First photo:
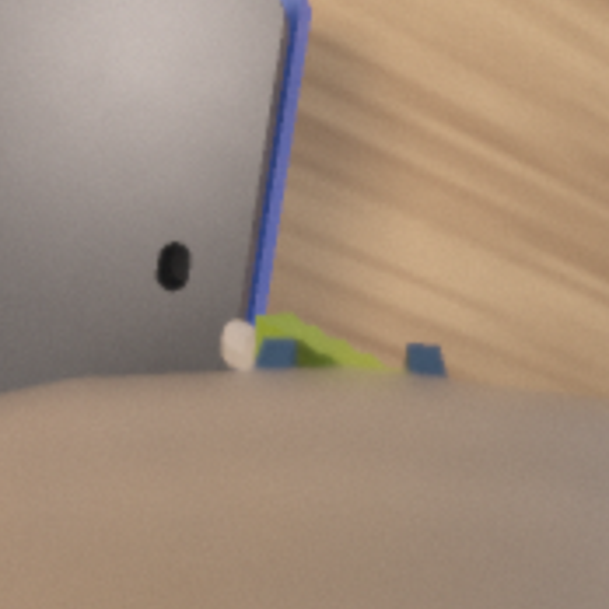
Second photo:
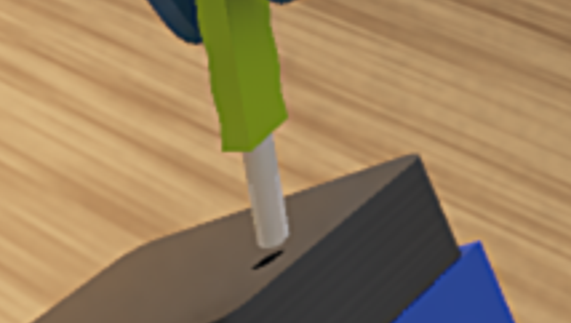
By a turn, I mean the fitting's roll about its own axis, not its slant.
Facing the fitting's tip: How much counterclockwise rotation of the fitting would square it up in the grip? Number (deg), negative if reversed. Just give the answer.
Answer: -1
